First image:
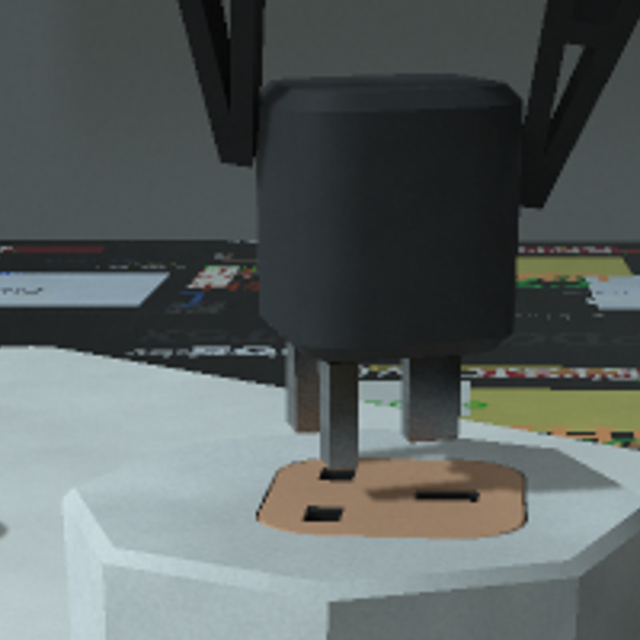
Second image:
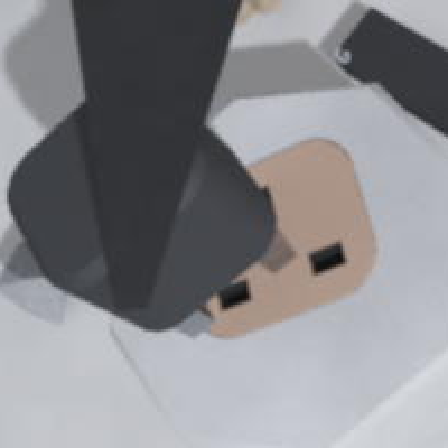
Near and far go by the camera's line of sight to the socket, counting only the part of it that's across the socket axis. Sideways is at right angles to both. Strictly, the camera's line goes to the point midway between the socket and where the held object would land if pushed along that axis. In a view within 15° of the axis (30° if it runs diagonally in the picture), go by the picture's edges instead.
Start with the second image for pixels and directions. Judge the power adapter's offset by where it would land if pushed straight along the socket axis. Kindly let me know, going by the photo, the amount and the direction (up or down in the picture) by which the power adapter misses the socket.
Down, 9.8 mm
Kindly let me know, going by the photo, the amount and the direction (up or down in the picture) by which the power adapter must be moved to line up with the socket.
Up, 9.8 mm
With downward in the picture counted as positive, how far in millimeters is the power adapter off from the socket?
+9.8 mm
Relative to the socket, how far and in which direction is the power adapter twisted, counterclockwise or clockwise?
It's twisted 19° counterclockwise.
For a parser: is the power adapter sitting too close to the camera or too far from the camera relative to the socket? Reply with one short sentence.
It is too far from the camera.
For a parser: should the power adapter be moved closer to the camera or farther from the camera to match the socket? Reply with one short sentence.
It should be moved closer to the camera.
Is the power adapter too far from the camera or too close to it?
Too far from the camera, by 4.0 mm.
